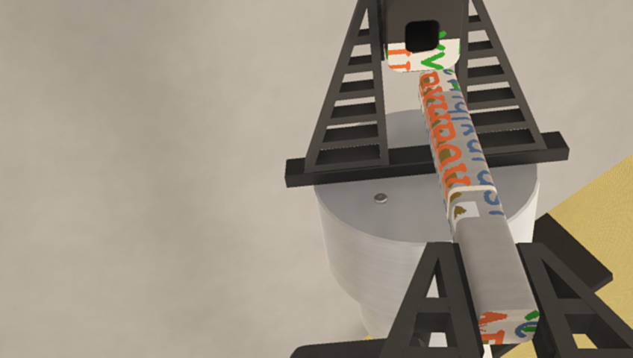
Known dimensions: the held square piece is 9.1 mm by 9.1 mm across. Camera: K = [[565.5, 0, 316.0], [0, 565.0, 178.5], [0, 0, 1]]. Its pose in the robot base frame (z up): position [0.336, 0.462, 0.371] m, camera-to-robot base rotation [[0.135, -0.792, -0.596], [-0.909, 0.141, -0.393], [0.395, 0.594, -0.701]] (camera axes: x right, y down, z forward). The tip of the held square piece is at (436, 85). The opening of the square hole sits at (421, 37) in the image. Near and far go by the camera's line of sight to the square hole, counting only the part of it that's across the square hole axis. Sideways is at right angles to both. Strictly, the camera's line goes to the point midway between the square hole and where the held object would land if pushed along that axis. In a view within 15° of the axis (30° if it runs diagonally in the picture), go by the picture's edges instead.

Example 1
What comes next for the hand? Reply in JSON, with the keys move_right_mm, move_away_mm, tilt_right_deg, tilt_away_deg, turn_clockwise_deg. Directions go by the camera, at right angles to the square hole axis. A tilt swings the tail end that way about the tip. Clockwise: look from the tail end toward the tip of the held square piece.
{"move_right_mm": -0.2, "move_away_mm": -0.2, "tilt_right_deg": 0, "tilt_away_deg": 0, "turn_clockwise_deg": 0}
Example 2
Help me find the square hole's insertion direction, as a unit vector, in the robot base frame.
[0.06, -0.40, -0.91]
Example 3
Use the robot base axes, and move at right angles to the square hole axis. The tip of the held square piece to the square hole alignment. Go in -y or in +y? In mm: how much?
0 mm
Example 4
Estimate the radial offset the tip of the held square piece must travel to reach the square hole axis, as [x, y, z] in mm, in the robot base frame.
[0.1, 0.2, -0.1]
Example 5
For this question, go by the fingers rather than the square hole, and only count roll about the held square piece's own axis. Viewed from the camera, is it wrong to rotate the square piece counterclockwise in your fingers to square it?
Yes
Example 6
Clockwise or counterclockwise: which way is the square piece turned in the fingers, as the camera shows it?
counterclockwise
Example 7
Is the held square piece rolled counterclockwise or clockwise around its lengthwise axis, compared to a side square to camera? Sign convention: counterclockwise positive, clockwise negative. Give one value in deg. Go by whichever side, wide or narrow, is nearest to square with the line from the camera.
-16
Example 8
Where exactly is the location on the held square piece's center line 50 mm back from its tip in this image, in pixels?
(475, 220)
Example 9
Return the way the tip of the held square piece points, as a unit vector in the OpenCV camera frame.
[0.01, -0.65, 0.76]
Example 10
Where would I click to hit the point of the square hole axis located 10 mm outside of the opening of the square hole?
(426, 53)
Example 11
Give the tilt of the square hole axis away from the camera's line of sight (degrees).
28 degrees
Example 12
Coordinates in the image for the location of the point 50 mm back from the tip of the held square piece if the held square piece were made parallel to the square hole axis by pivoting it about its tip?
(475, 220)
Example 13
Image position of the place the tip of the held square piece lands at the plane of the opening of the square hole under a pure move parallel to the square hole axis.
(422, 37)
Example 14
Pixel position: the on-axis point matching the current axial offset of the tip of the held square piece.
(435, 84)
